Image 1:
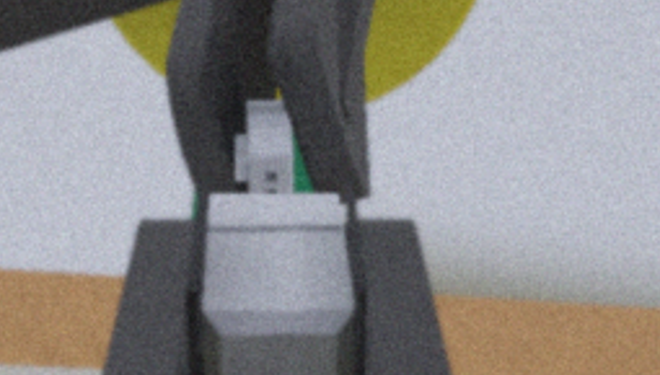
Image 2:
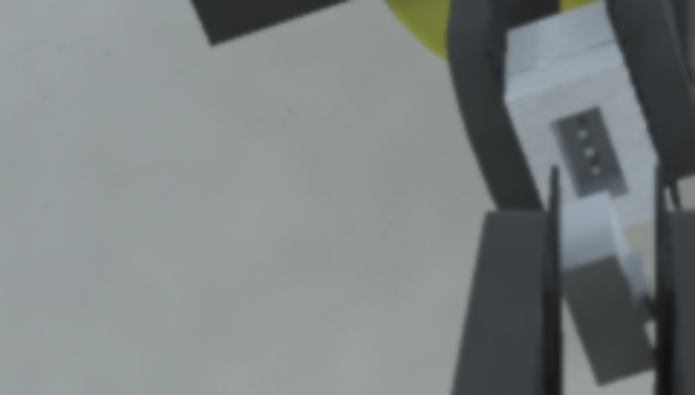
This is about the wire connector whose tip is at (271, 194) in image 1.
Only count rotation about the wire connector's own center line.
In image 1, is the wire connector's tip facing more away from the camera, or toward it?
Toward

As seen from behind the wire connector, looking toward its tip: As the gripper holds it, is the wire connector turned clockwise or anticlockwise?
Anticlockwise
